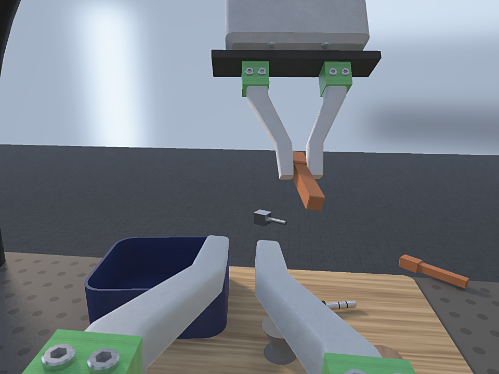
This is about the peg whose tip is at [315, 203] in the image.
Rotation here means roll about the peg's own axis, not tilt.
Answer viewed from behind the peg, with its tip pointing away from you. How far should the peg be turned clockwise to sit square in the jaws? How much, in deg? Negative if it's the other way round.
9
